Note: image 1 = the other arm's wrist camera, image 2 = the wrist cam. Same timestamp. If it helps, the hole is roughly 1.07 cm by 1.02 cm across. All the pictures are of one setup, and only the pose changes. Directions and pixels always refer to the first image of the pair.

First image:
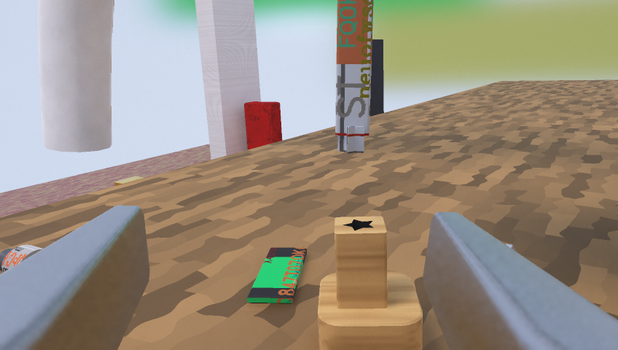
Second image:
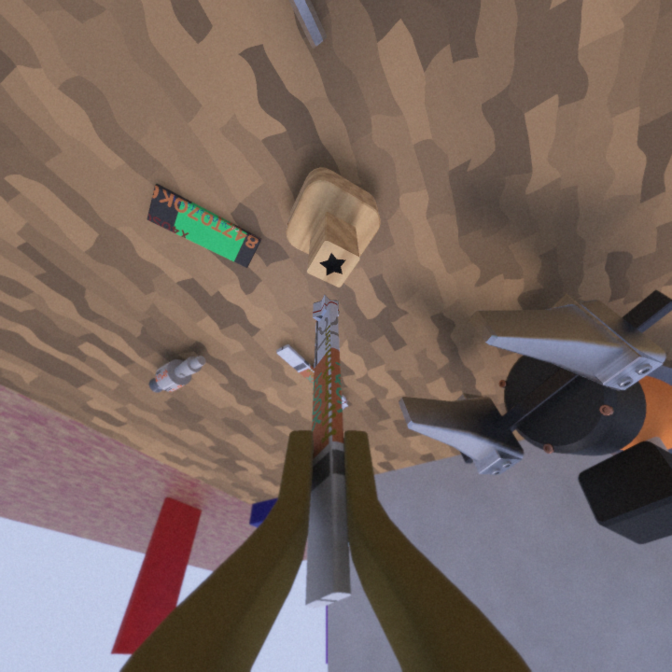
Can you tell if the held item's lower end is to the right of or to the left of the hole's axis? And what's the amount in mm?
left, 1.9 mm
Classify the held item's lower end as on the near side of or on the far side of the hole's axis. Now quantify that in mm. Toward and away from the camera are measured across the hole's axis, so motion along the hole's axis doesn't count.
far side, 1.7 mm
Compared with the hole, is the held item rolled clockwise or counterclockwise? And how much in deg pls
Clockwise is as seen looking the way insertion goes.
0°
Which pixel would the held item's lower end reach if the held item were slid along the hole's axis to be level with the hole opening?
(353, 222)

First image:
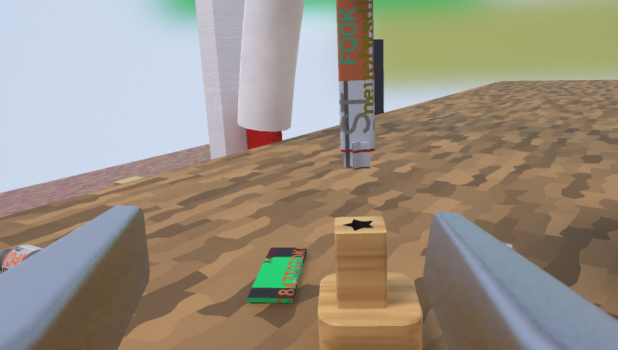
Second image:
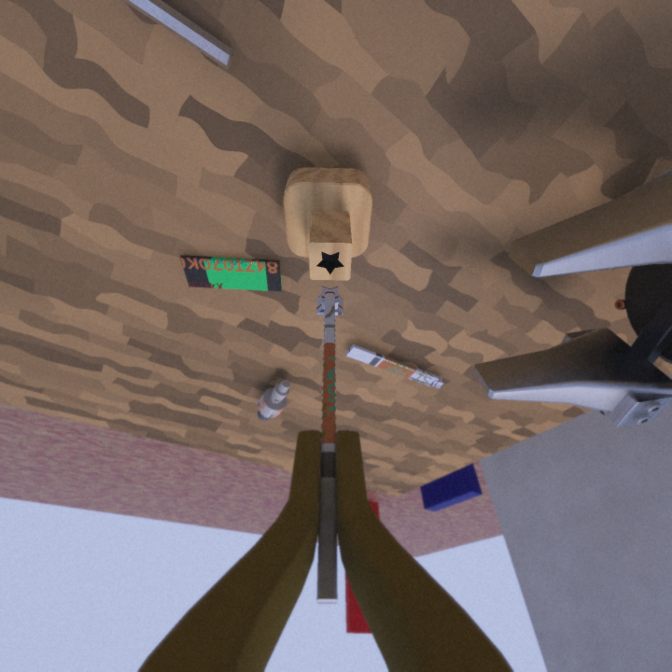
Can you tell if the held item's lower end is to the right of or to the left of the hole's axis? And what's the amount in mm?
0.0 mm
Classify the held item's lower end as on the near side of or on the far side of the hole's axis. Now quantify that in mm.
0.0 mm
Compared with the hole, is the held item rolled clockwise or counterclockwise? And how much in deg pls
0°
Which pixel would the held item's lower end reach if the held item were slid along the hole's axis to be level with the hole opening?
(359, 224)

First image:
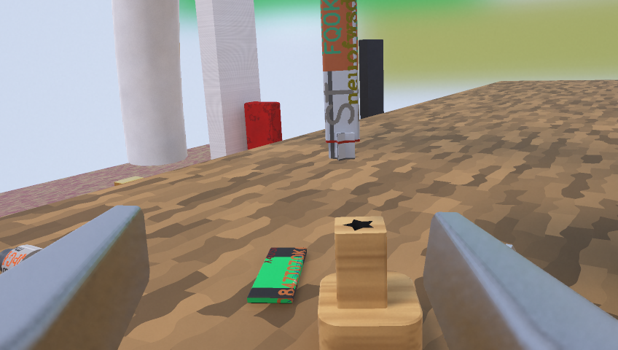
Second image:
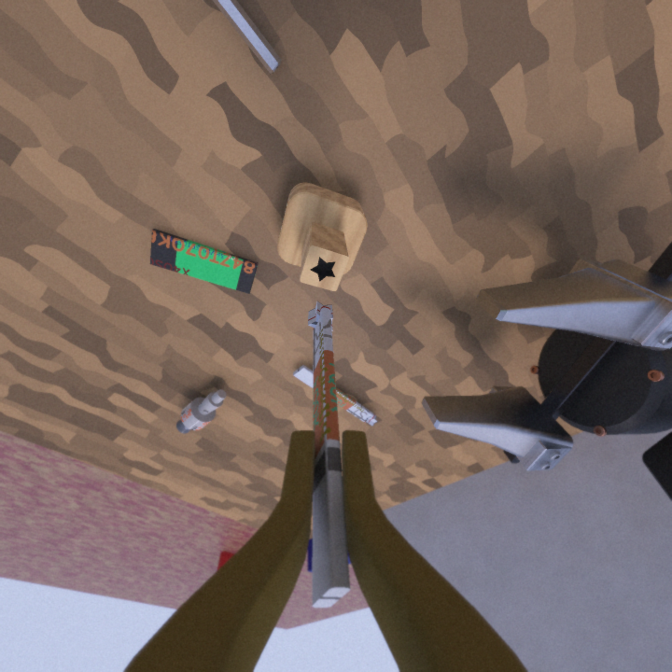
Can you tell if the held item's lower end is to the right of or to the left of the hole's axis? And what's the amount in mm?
left, 4.6 mm
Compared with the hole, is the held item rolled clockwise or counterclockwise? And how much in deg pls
0°
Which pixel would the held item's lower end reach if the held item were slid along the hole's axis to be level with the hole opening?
(345, 225)

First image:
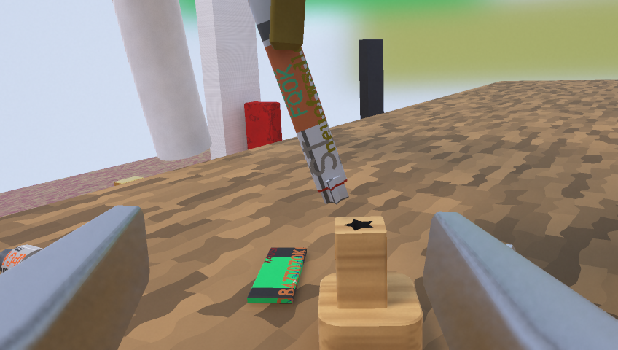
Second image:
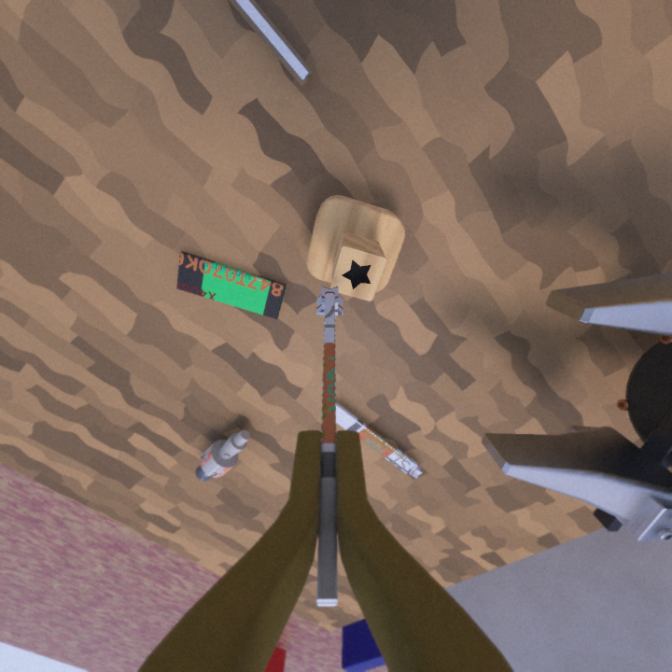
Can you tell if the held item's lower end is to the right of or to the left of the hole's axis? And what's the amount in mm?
left, 7.1 mm
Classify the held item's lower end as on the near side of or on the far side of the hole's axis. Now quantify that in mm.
far side, 7.5 mm
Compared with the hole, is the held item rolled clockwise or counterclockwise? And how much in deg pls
counterclockwise, 14°
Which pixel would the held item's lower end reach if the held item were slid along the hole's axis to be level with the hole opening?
(337, 217)

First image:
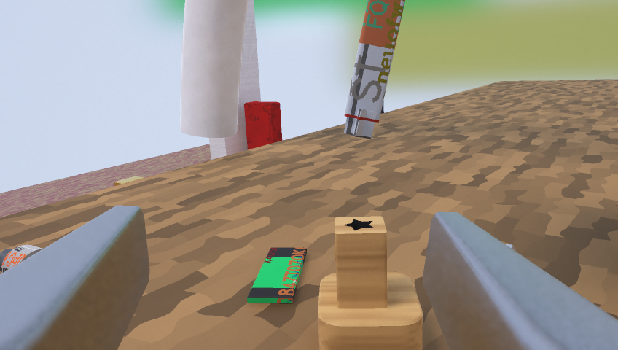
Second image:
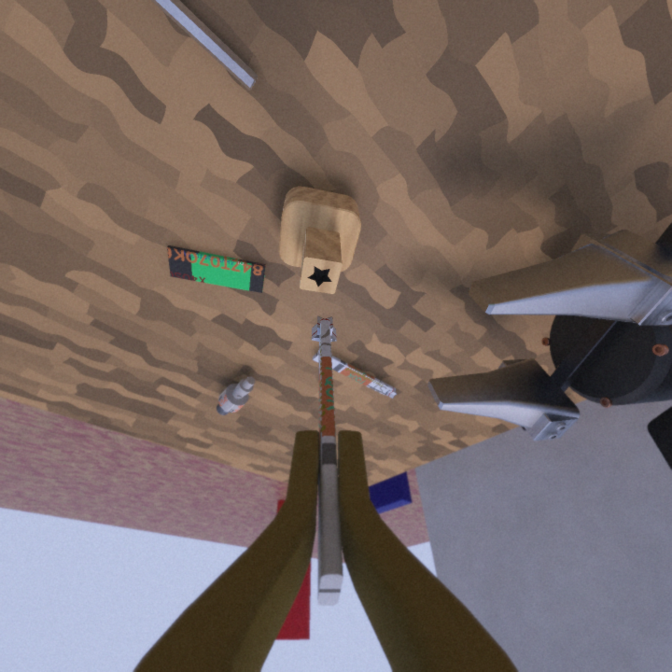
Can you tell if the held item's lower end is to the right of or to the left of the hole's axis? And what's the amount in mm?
right, 0.1 mm
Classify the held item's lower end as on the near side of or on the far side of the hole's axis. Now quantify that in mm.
near side, 1.5 mm
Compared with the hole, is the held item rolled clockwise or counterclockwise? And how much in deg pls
counterclockwise, 6°
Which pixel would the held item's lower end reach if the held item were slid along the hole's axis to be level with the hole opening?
(360, 226)

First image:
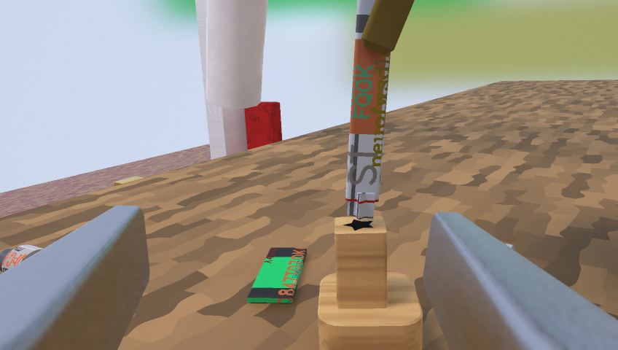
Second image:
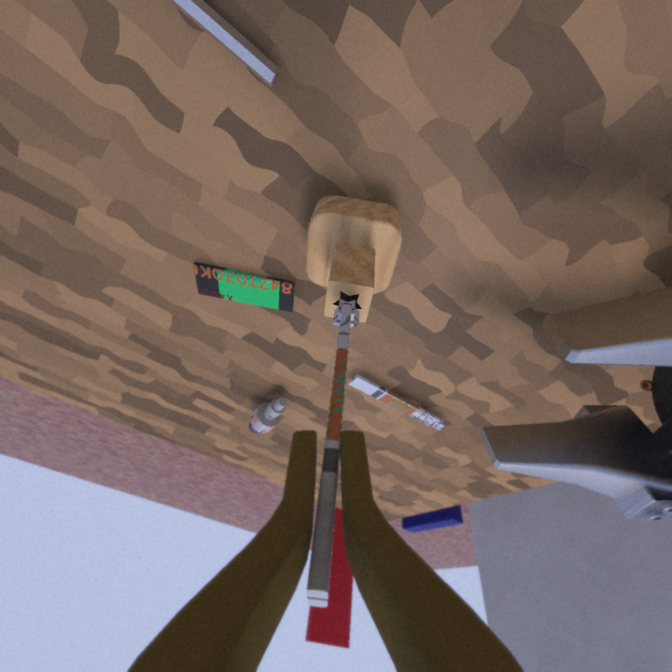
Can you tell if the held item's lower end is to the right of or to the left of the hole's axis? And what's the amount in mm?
right, 0.5 mm
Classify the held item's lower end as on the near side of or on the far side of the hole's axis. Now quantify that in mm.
far side, 0.1 mm
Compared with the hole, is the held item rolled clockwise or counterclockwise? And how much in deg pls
counterclockwise, 5°
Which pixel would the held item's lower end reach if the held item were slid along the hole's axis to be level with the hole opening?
(361, 224)
